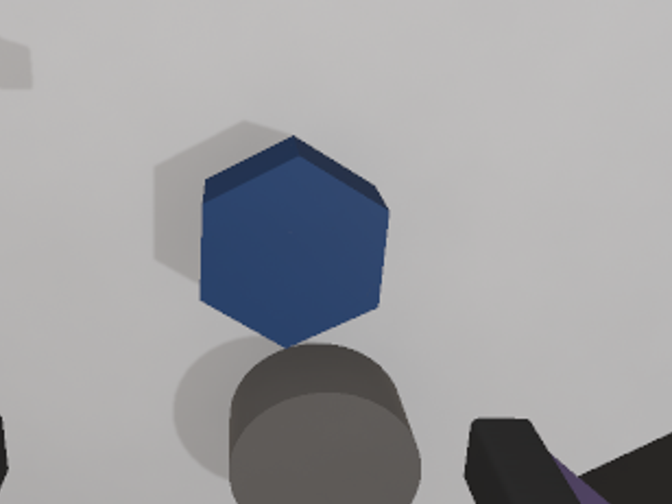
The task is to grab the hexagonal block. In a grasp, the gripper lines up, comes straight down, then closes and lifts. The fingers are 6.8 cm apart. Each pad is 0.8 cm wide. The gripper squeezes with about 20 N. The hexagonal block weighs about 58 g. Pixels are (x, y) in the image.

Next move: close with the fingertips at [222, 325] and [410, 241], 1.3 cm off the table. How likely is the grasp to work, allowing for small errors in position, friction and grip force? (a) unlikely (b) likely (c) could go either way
c
